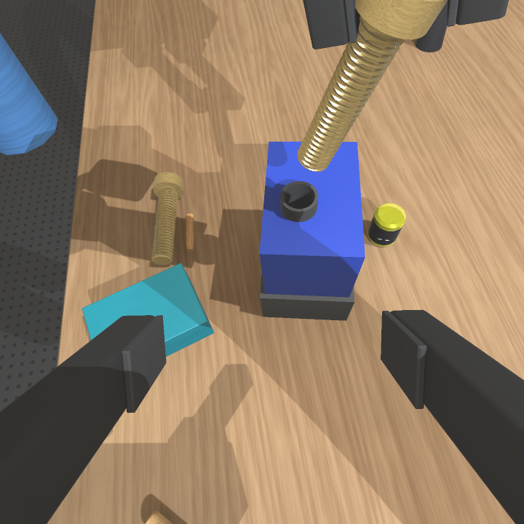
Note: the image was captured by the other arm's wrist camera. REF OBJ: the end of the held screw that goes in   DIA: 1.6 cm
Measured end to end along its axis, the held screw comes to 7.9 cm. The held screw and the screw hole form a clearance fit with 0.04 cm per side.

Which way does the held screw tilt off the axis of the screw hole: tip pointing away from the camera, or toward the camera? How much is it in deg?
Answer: 1° away
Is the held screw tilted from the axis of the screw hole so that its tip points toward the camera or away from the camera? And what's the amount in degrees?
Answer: 1° away
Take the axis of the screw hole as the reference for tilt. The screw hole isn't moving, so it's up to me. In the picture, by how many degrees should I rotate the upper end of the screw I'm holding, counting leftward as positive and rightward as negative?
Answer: 17°
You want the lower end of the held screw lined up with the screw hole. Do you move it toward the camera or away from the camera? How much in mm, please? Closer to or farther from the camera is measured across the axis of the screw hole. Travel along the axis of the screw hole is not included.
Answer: 0.1 mm away
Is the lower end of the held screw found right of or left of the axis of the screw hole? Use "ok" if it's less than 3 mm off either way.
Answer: Right
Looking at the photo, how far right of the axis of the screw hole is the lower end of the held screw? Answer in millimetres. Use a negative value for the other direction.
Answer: 5.5
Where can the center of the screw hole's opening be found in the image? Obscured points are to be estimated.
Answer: (299, 195)
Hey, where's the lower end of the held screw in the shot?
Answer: (312, 158)
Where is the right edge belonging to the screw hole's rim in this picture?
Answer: (315, 196)
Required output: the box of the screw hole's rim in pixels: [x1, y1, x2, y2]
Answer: [283, 183, 314, 208]
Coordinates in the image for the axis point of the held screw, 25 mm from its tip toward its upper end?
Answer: (334, 117)
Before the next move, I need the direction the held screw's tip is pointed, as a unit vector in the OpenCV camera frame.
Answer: [-0.22, 0.40, 0.89]
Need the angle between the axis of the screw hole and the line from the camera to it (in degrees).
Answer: 38
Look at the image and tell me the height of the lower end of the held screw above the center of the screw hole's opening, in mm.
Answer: 28.3
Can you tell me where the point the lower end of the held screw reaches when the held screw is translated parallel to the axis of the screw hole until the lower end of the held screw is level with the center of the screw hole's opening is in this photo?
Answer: (309, 196)
